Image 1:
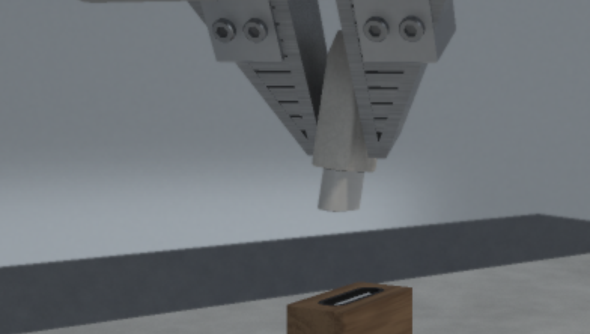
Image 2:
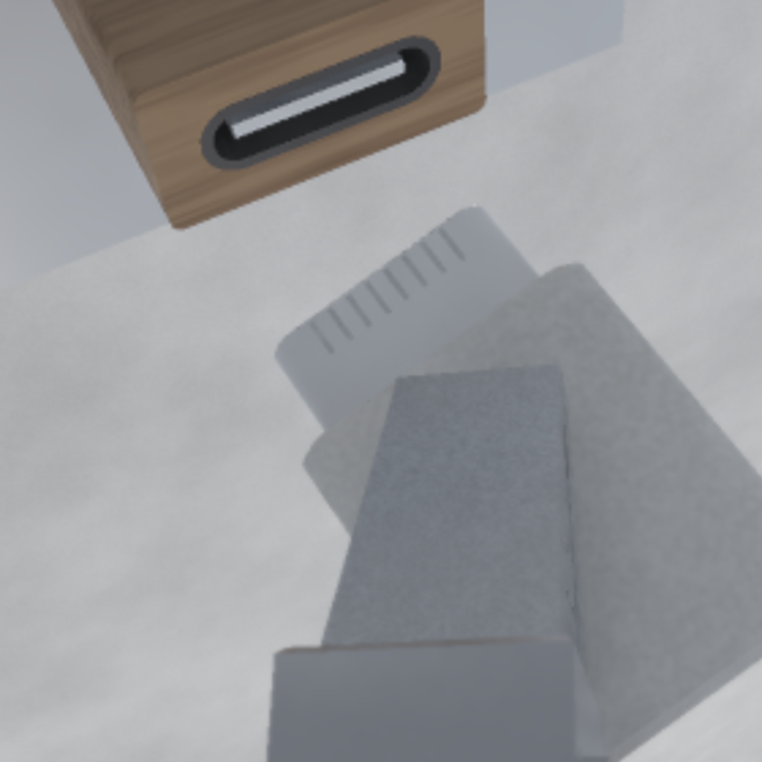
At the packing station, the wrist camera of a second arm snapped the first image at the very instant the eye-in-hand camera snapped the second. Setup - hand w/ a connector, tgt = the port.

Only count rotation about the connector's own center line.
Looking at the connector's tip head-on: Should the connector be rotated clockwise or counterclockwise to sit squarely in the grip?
counterclockwise

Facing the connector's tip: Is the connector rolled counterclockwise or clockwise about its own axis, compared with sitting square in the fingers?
clockwise

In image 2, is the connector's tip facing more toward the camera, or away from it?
away

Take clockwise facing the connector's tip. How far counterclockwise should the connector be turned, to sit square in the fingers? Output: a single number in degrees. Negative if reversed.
4

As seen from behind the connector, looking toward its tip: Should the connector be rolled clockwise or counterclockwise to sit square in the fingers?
clockwise
